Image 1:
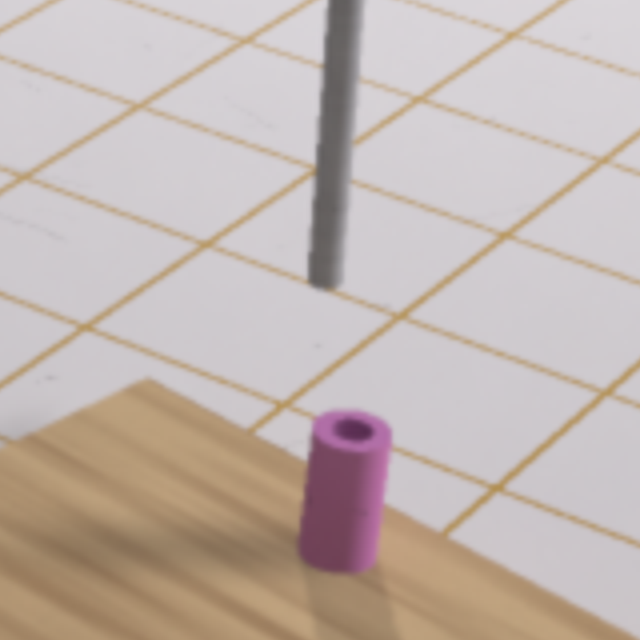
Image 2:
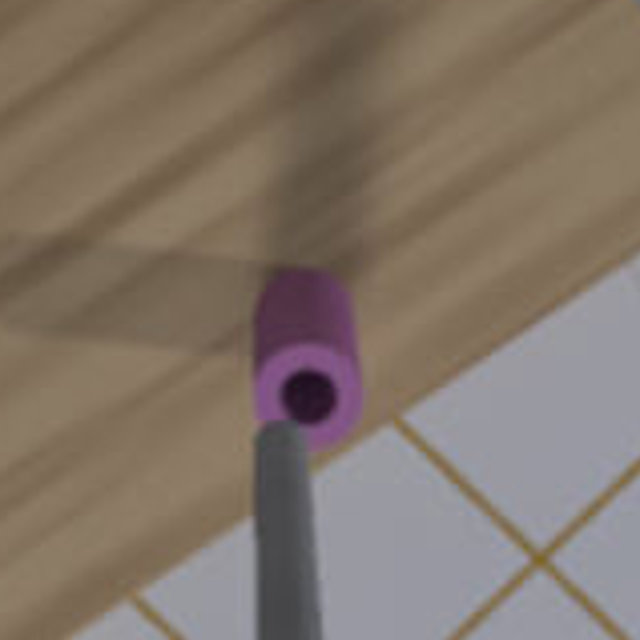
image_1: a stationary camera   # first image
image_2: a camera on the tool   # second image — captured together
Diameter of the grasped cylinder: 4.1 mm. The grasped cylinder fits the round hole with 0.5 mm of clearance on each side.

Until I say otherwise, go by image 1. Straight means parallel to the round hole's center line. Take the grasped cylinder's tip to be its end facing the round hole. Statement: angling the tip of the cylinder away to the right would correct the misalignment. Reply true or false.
false
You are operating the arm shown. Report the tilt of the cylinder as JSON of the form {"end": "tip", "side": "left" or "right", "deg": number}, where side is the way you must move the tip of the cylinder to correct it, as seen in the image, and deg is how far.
{"end": "tip", "side": "left", "deg": 2}
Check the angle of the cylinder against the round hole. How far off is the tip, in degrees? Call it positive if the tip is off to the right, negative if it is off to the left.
+2°
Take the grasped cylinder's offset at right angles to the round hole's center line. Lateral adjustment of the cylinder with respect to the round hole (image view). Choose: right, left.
Right
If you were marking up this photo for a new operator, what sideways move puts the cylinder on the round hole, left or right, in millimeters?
Right, 5.2 mm
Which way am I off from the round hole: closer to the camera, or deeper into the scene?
Closer to the camera.
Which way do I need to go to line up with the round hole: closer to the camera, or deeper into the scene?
Deeper into the scene.
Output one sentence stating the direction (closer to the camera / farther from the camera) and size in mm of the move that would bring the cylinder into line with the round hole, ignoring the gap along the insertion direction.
Move it 4.5 mm farther from the camera.
